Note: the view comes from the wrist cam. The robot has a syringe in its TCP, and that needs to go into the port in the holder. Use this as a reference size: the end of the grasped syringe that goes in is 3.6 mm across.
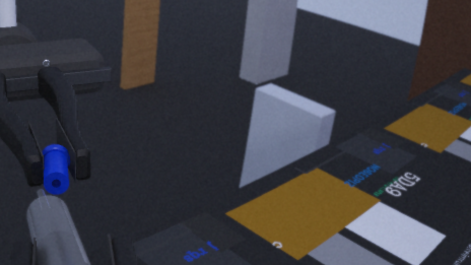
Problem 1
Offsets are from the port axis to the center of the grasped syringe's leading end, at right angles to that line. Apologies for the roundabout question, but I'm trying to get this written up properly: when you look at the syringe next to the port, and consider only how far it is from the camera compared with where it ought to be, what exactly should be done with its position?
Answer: Move it closer to the camera
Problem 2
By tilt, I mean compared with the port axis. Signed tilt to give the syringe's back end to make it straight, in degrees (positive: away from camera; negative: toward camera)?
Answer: +7°
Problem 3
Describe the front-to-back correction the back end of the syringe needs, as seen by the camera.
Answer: Leaning away from the camera
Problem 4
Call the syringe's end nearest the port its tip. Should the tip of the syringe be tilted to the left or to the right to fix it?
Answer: The tip should be tilted to the right.
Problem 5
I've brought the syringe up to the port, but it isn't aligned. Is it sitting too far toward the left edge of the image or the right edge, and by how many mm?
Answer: The left edge, 6.6 mm
